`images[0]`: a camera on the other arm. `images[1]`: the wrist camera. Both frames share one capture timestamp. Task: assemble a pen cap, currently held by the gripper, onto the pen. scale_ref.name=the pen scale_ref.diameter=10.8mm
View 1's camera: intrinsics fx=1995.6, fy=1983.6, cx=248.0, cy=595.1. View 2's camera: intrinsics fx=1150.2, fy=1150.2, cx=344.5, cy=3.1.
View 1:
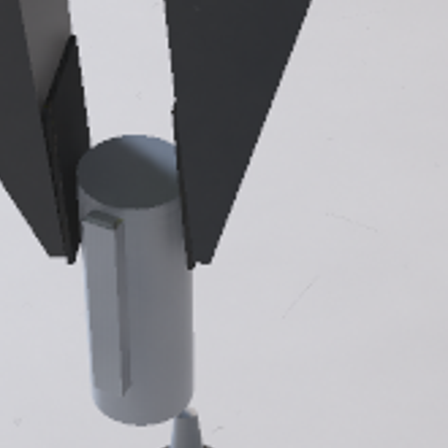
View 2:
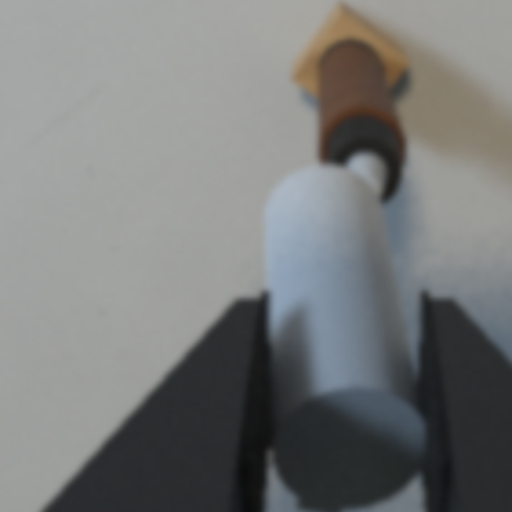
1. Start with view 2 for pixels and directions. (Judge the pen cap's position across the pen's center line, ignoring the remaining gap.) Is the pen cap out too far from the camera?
Yes

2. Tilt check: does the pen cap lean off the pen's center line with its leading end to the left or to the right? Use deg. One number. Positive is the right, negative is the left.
-2

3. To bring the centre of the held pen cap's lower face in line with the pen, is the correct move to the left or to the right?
Right

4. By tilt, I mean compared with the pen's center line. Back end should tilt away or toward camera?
toward

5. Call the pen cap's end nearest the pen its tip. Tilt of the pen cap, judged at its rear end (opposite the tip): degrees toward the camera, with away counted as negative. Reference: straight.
-16°
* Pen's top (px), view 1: (185, 412)
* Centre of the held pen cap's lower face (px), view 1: (142, 389)
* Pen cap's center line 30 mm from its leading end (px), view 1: (136, 225)
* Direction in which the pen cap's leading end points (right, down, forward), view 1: [-0.02, 0.62, 0.79]
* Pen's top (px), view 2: (368, 190)
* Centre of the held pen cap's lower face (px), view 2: (323, 215)
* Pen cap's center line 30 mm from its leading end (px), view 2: (342, 384)
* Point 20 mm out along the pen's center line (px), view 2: (376, 242)
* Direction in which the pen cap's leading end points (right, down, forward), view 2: [-0.08, -0.38, 0.92]
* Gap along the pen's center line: 0.0042 m
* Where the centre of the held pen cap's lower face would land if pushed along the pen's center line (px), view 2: (323, 204)
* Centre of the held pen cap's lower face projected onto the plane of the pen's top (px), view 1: (143, 416)

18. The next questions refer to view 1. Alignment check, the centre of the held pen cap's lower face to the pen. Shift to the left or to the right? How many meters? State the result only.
Right, 0.0059 m

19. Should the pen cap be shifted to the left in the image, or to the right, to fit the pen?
It should be shifted to the right.
